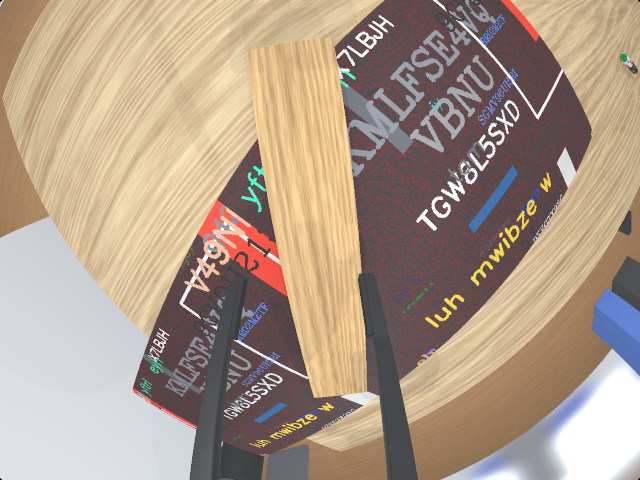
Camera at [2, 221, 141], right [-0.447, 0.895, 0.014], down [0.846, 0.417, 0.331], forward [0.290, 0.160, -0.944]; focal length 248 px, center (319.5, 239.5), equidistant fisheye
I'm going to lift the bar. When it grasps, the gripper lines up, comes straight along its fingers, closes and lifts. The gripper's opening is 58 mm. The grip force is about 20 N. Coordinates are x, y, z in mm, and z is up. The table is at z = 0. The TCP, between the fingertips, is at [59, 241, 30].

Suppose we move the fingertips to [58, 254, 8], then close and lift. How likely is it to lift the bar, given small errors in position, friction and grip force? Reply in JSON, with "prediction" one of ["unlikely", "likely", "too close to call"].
{"prediction": "likely"}

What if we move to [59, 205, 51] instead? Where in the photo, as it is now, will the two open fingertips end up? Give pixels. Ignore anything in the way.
[168, 267] and [290, 265]

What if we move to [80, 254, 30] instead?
[256, 318] and [359, 315]

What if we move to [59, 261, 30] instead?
[282, 295] and [390, 290]

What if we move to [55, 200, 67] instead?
[140, 271] and [275, 270]

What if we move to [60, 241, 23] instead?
[248, 275] and [355, 272]
